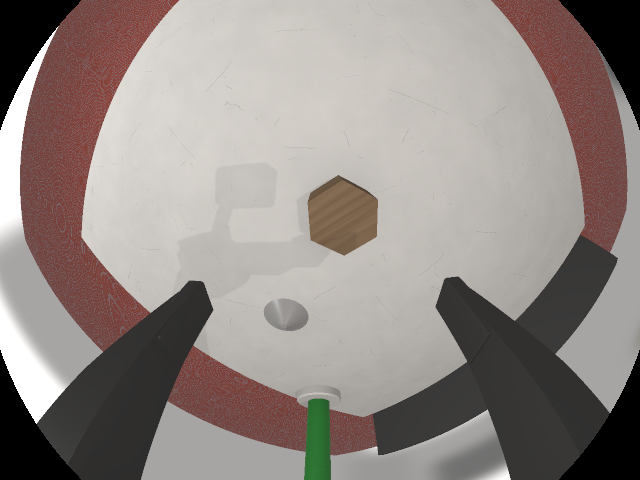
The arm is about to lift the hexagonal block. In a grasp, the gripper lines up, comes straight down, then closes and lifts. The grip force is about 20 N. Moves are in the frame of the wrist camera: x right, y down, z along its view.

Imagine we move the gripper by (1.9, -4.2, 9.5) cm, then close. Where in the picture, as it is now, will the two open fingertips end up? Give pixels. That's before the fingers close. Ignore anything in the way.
(286, 218) and (400, 217)

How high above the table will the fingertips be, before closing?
3.7 cm

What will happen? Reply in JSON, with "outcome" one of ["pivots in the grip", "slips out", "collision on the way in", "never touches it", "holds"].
{"outcome": "holds"}
